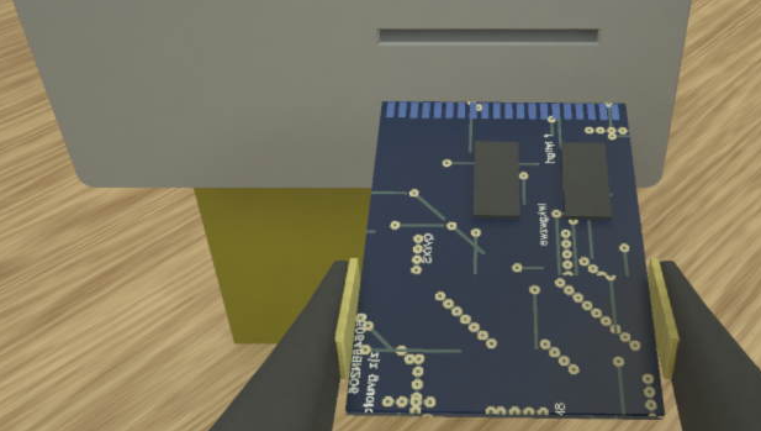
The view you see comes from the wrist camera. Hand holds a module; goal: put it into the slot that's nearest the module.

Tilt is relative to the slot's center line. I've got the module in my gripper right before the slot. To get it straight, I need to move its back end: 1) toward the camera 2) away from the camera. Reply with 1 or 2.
1
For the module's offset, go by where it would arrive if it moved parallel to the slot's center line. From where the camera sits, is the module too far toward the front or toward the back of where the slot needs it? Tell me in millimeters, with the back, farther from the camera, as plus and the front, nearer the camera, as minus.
-1.5 mm
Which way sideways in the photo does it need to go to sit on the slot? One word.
left
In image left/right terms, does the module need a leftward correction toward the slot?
Yes
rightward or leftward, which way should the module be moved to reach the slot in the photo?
leftward
